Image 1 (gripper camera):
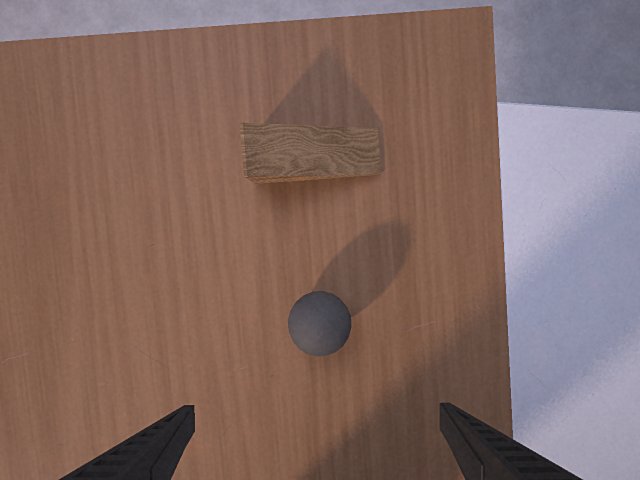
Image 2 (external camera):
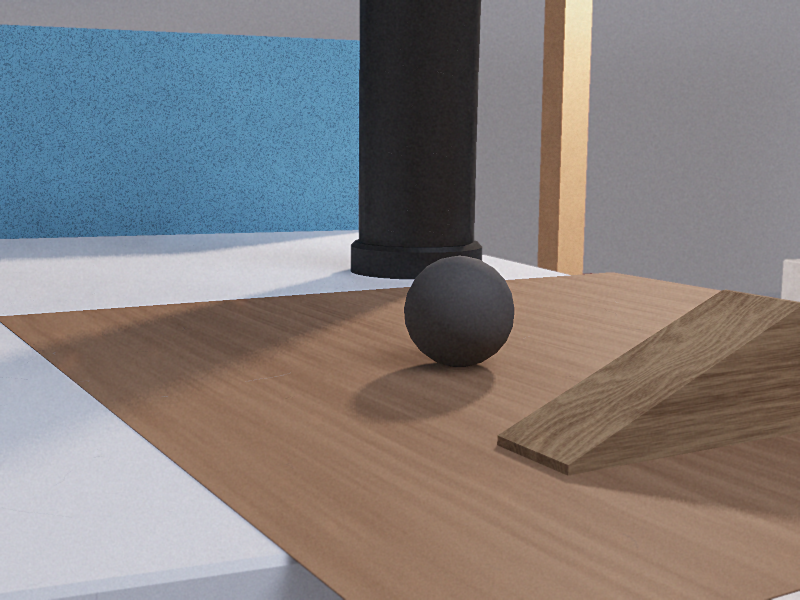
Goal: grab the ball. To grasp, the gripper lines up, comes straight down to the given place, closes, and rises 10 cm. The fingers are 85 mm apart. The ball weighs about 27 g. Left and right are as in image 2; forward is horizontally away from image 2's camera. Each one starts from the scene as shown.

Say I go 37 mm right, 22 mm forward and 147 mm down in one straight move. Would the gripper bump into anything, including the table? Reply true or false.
true

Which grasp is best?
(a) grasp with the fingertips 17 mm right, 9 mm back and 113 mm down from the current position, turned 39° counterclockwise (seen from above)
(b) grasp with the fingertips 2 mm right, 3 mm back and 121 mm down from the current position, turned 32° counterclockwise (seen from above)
(b)

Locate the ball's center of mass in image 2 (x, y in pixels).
(459, 311)

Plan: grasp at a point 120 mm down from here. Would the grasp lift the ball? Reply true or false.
true

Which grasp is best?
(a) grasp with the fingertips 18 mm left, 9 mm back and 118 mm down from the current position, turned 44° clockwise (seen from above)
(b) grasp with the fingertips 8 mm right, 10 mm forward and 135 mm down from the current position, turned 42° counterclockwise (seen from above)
(b)

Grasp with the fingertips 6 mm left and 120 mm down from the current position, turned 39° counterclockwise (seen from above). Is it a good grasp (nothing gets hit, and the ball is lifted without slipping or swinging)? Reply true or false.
true

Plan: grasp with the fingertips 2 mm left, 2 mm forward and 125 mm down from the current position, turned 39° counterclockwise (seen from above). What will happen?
It's held firmly, and lifts cleanly.
